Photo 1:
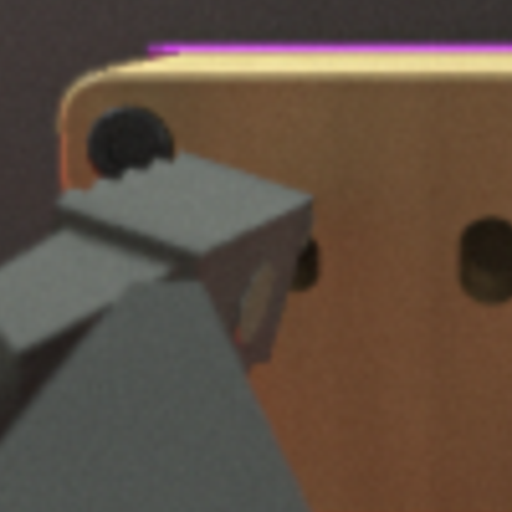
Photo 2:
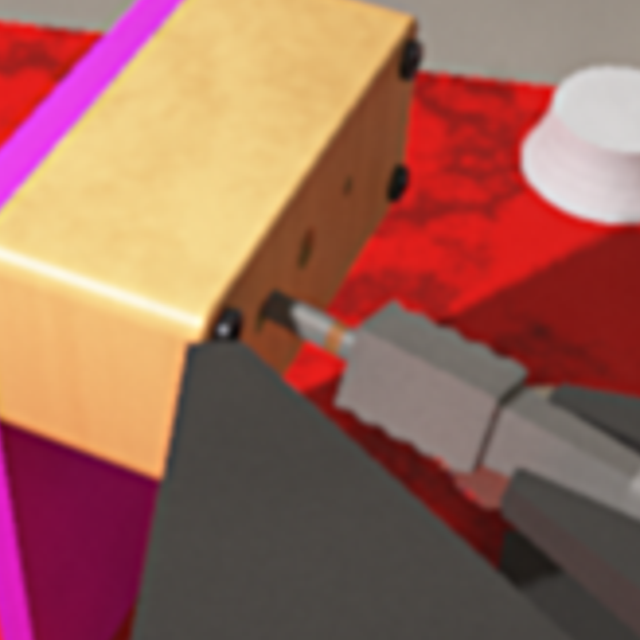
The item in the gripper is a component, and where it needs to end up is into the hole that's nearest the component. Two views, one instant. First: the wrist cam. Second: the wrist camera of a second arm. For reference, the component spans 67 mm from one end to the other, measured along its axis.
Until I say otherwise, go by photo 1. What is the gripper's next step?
Tilt the component's rear end 10° right, pivoting on its tip. Turn it 17° counterclockwise, as seen from its rear end. Shift the component 3.0 mm toward the bottom of the picture. Then push it straight in.
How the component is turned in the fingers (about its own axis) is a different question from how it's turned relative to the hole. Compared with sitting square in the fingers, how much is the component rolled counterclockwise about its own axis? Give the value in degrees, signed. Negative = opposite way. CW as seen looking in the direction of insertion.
-17
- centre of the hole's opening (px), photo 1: (296, 261)
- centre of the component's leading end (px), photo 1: (293, 223)
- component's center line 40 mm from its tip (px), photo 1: (63, 341)
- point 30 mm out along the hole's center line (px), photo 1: (222, 338)
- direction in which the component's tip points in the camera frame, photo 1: [0.17, -0.21, 0.96]
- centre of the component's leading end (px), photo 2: (269, 303)
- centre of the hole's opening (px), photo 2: (261, 317)
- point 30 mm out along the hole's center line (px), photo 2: (475, 390)
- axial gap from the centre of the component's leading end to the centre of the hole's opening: 1.2 mm
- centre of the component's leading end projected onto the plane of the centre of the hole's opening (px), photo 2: (261, 300)
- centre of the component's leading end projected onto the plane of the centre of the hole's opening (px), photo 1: (295, 221)
